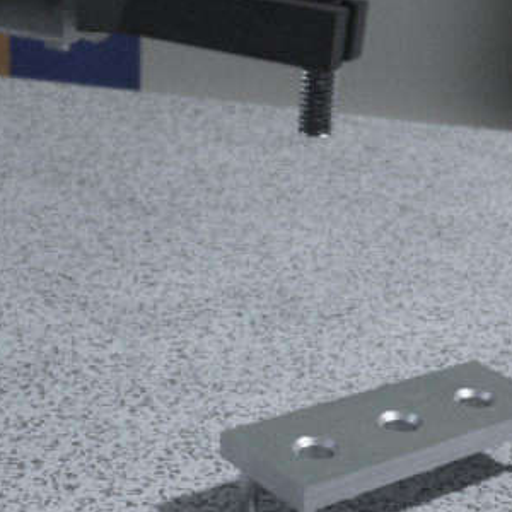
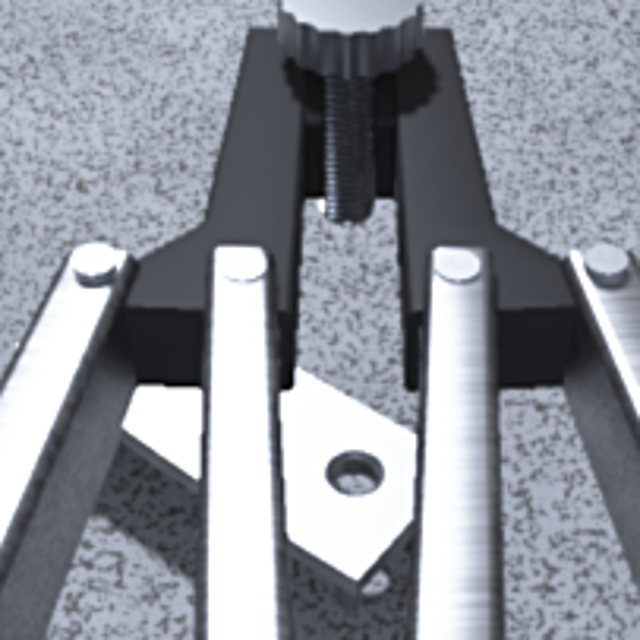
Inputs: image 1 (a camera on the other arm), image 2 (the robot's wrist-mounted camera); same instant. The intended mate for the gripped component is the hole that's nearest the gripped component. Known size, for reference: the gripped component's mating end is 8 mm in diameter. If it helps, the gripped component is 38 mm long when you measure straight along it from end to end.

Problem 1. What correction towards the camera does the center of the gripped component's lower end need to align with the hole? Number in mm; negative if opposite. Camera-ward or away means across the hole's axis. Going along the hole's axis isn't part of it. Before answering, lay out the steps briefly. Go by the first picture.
The first picture: tip at (315, 133), hole at (316, 447)
The second picture: tip at (347, 209), hole at (354, 472)
Let g be the gap along the axis, d the offset away from the first picture's camera, and s the offset to the right in the first picture
s ≈ -5.0 mm
In the first picture it looks 68.6 mm out along the axis: 0.89 g + 0.46 d = 68.6
In the second picture it looks -2.0 mm across the axis (right is positive): -0.96 d - 0.26 s = -2.0
Solving: g = 75.3 mm, d = 3.4 mm
=> 3.4
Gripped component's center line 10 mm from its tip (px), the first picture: (318, 87)
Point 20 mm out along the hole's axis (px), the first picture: (321, 372)
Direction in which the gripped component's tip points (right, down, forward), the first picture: [-0.10, 0.91, 0.41]
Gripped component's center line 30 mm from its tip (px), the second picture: (350, 42)
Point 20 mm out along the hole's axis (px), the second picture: (356, 410)
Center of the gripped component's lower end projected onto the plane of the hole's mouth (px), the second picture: (343, 496)
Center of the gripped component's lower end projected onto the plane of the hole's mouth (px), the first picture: (296, 440)
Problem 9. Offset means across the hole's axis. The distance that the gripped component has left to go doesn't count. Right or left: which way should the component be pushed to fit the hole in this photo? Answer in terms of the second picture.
It should be pushed to the right.
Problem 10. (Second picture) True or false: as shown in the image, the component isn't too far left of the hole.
False
